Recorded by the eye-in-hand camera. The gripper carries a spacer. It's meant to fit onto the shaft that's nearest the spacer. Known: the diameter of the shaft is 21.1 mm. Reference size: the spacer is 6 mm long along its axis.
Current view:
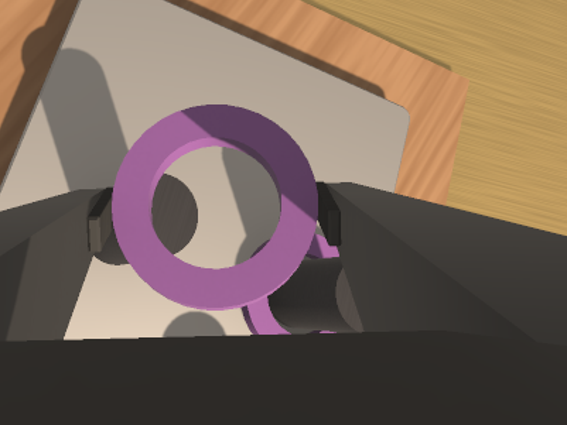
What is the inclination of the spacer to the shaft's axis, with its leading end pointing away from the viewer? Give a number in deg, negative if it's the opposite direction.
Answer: 18

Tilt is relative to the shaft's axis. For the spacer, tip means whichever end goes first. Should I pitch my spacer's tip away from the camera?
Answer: No.

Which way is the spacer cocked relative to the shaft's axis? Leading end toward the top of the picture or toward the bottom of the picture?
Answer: Down
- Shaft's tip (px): (157, 214)
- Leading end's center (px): (215, 207)
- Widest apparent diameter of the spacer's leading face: 199 px
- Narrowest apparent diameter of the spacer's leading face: 195 px
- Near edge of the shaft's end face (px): (118, 228)
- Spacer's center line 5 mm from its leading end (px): (215, 202)
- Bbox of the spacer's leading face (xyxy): [116, 114, 314, 310]
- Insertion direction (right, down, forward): [-0.34, 0.25, 0.91]
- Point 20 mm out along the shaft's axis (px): (181, 205)
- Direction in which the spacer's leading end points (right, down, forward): [0.01, 0.37, 0.93]
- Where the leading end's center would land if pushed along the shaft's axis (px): (161, 225)
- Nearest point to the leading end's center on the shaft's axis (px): (210, 194)
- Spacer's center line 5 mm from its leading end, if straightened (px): (224, 204)
